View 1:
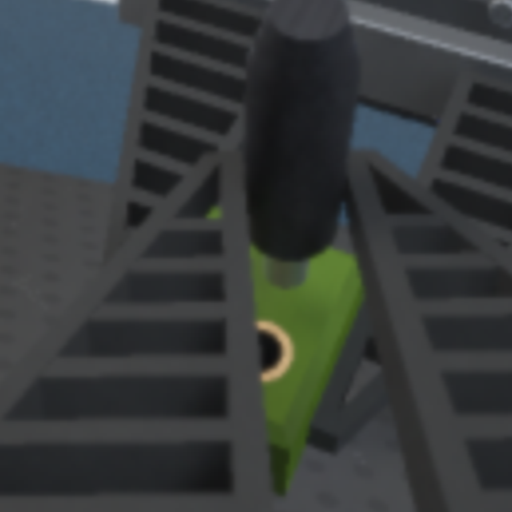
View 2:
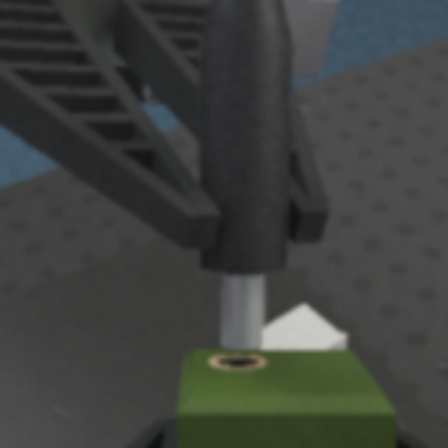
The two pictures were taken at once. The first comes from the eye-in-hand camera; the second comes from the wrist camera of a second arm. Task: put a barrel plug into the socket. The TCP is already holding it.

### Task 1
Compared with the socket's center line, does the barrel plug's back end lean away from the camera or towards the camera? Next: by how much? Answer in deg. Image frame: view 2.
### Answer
0 degrees

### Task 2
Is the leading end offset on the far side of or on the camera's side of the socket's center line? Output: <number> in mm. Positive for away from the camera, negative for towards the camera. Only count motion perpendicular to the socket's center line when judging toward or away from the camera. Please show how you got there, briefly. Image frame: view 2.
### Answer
View 2: leading end at (242, 350), socket at (237, 361)
View 1: leading end at (285, 273), socket at (257, 350)
Let g be the gap along the axis, d the offset away from view 2's camera, and s the offset to the right in view 2
s ≈ 0.6 mm
In view 2 it looks 1.5 mm out along the axis: 0.97 g + 0.24 d = 1.5
In view 1 it looks 9.6 mm out along the axis: 0.49 g - 0.81 d + 0.32 s = 9.6
Solving: g = 3.8 mm, d = -9.3 mm
Answer: -9.3
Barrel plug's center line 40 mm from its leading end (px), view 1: (305, 41)
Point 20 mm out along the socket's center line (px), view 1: (262, 259)
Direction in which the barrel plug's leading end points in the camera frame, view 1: [0.02, 0.61, 0.79]
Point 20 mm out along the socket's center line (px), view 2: (239, 220)
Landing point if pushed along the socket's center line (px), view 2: (241, 378)
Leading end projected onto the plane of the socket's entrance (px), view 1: (284, 290)
